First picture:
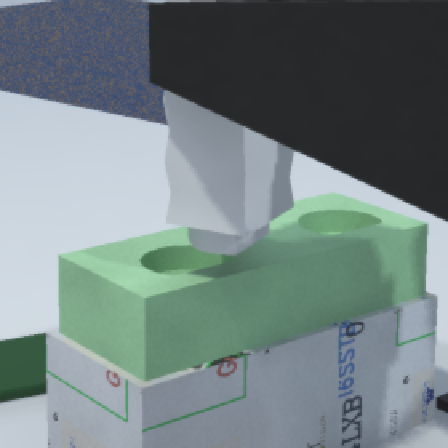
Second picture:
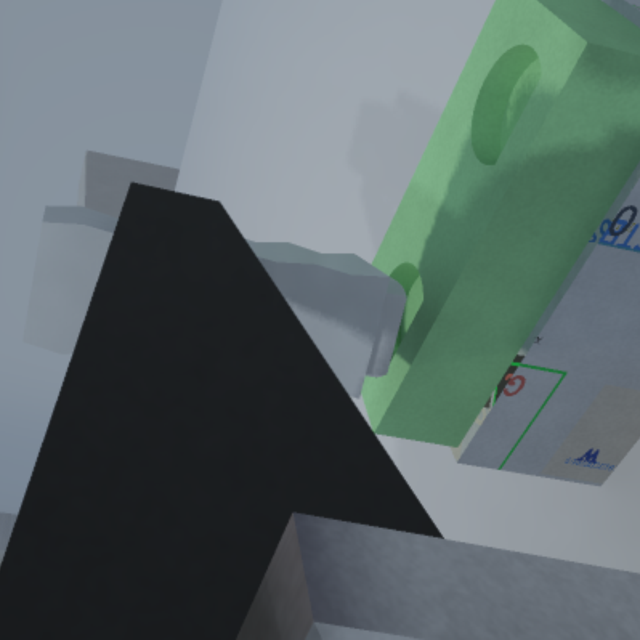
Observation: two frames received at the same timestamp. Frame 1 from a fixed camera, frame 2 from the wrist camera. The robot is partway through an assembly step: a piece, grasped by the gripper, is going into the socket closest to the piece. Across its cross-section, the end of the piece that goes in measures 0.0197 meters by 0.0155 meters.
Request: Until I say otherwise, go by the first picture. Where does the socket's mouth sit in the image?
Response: [187, 260]

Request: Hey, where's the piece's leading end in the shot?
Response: [231, 240]

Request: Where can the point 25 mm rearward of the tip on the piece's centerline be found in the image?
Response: [230, 134]

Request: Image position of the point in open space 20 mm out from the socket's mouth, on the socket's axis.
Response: [187, 177]

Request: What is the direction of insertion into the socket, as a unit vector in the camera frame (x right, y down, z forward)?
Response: [-0.01, 0.98, 0.20]

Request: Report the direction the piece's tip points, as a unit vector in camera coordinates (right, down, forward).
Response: [0.01, 0.98, 0.22]

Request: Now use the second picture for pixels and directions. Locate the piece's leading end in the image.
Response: [386, 328]

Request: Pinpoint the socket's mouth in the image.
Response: [397, 313]

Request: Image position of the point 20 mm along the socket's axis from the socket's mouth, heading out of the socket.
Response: [308, 296]

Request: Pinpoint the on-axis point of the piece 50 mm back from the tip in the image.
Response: [137, 287]

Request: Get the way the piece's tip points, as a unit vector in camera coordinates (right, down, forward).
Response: [0.98, 0.16, 0.13]

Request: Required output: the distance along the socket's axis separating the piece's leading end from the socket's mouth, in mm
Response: 7.0 mm

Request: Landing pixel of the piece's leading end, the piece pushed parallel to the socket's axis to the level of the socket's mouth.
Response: [420, 334]

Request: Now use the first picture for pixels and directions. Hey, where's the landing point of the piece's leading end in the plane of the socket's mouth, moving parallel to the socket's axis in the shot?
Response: [231, 270]

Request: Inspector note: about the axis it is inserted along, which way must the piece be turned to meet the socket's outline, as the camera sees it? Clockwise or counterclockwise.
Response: clockwise

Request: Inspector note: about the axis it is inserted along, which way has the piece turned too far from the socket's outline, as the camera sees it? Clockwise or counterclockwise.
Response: counterclockwise

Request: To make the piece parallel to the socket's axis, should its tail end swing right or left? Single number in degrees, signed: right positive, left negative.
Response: 1

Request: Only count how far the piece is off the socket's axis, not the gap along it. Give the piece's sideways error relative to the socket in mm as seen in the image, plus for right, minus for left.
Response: +10.2 mm

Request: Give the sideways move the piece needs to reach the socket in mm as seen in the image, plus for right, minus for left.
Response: -10.2 mm

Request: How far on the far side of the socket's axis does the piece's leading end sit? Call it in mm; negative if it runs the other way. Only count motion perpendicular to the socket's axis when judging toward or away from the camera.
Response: -6.7

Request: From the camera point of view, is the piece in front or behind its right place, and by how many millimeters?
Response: In front, 6.7 mm

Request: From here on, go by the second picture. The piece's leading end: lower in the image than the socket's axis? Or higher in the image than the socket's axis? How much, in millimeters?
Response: Lower, 3.4 mm
